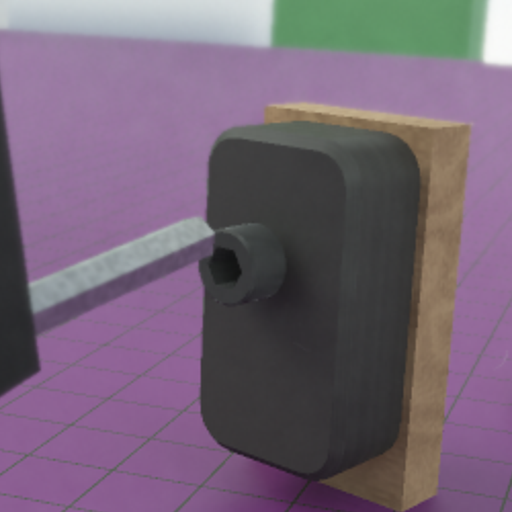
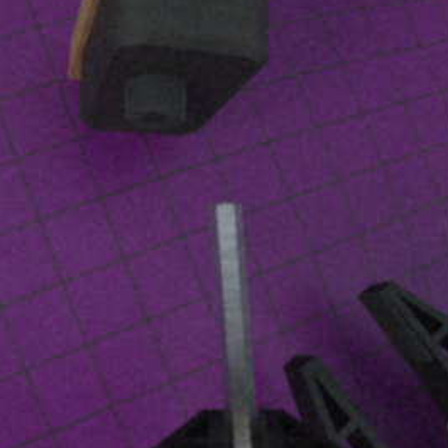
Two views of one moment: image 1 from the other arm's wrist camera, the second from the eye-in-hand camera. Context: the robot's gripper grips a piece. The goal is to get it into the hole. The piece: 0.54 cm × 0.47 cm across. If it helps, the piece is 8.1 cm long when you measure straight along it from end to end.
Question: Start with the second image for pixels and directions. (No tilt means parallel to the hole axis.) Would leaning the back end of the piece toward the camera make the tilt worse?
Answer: No

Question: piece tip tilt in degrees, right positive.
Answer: -5

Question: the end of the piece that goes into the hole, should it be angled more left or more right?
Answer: right

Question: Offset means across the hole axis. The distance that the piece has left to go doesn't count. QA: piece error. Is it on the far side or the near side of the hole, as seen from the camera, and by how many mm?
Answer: Near side, 5 mm

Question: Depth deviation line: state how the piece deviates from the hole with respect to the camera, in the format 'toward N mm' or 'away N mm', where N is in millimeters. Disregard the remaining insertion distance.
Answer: toward 5 mm

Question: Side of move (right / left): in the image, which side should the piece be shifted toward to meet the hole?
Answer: Left

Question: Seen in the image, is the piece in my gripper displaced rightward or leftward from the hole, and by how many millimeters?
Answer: Rightward, 12 mm
